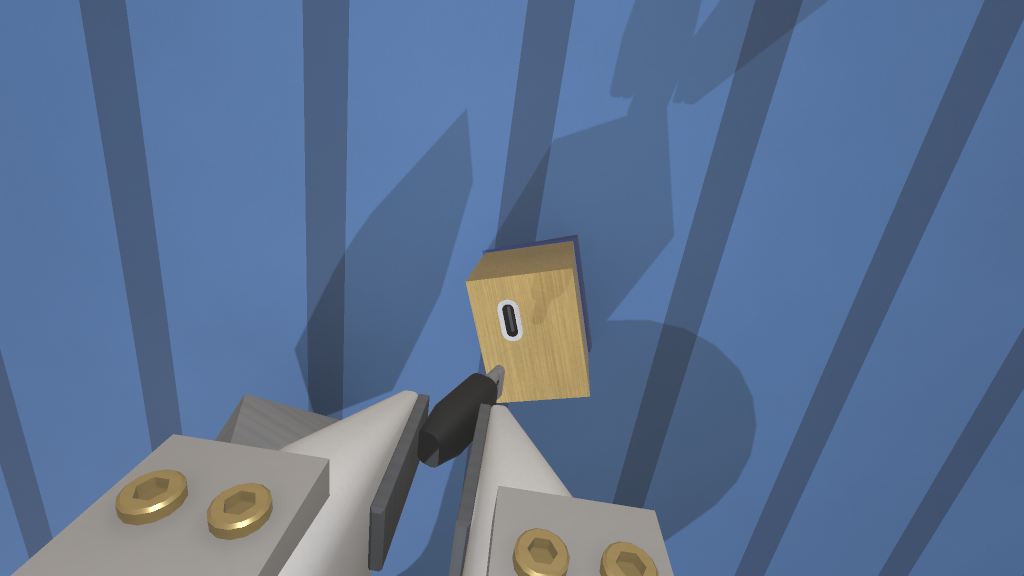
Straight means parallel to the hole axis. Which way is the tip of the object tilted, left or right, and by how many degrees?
Right, 19 degrees
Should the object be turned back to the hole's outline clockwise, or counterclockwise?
counterclockwise
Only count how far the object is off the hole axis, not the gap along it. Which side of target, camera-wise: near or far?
Far.
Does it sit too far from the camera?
Yes.
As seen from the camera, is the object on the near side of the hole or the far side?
far
